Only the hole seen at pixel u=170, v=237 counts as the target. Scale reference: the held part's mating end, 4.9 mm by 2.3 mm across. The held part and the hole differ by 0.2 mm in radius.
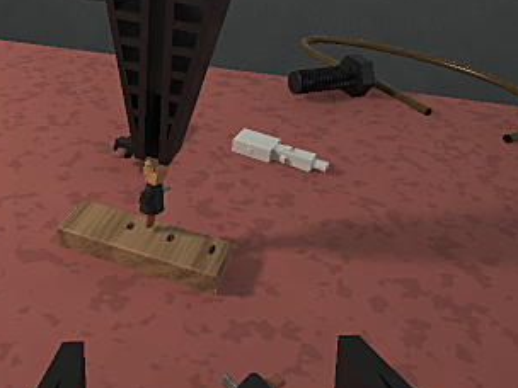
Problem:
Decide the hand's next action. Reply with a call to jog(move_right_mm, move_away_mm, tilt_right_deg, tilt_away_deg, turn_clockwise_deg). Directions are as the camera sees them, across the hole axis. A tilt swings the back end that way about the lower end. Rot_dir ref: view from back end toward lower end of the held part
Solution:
jog(8.9, -4.2, -2, -7, -15)

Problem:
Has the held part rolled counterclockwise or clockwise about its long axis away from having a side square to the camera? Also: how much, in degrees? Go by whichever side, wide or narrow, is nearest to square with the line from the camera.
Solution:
Can't tell exactly from this view: probably between 59° clockwise and 5° clockwise. A closer look or another angle would help.

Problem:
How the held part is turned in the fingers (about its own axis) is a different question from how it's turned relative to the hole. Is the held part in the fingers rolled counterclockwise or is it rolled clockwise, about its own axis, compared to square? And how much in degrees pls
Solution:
Hard to tell from this view: somewhere between 47° clockwise and 6° counterclockwise. I'd look again from closer, or from another side.

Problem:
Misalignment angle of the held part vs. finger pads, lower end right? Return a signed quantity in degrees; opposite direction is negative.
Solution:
0

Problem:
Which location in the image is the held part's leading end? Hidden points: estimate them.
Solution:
(149, 225)

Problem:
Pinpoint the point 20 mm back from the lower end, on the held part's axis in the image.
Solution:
(154, 182)

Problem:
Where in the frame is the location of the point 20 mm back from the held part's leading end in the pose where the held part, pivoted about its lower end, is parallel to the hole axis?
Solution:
(152, 185)

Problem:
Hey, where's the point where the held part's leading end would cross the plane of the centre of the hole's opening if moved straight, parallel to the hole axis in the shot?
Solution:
(149, 229)

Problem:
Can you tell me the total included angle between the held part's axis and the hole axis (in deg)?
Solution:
7
